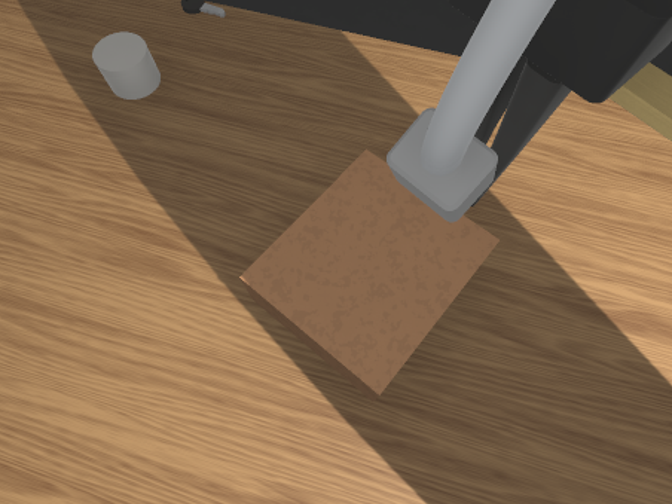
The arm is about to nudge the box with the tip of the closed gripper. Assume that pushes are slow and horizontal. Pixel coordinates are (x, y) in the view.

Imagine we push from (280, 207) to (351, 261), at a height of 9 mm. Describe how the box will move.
It slides along with almost no turn.
